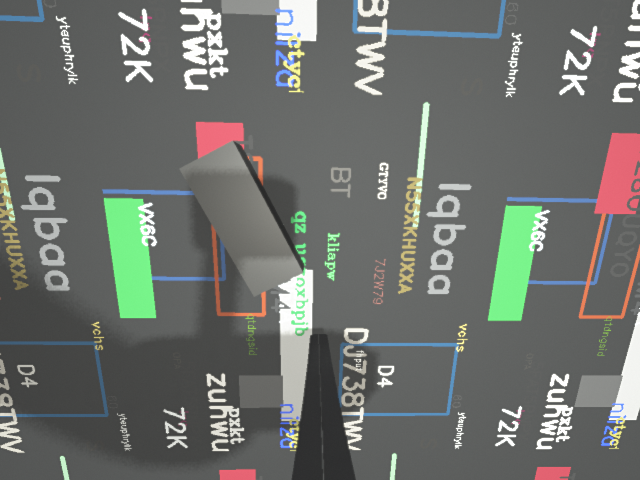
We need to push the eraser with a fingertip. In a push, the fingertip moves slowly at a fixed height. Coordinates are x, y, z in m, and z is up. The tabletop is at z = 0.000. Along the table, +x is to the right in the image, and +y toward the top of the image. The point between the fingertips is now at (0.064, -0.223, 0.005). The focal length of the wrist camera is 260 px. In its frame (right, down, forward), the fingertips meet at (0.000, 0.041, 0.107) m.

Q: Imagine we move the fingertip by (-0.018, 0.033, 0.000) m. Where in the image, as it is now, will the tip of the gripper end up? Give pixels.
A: (273, 262)

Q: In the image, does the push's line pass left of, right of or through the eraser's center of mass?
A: Through it

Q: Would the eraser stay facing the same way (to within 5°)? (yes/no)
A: yes
